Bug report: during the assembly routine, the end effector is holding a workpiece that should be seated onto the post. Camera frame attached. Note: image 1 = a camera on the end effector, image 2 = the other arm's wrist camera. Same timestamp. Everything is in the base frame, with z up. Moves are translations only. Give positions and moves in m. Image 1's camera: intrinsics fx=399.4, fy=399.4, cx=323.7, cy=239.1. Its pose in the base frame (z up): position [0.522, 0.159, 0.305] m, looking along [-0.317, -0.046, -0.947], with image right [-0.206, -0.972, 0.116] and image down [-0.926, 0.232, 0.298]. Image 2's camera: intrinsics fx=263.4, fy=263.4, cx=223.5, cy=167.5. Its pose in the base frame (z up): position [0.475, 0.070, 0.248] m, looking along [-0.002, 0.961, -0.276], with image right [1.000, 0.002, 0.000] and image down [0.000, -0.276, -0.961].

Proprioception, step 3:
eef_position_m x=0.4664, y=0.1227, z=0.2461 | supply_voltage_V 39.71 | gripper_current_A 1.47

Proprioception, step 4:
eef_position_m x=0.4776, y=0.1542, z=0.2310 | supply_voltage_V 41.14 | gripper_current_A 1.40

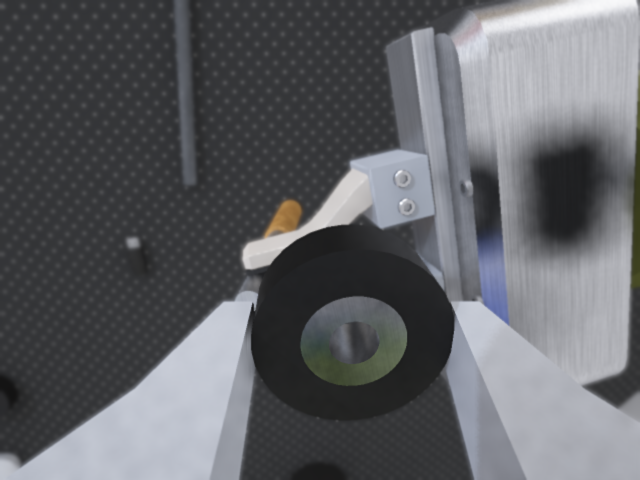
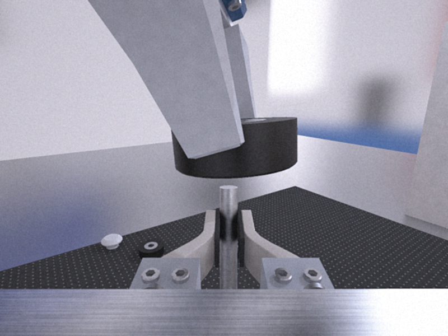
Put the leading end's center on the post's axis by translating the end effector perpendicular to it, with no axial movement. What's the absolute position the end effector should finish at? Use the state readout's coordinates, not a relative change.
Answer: x=0.4756, y=0.1800, z=0.2269
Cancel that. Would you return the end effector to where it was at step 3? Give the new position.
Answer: x=0.4664, y=0.1227, z=0.2461
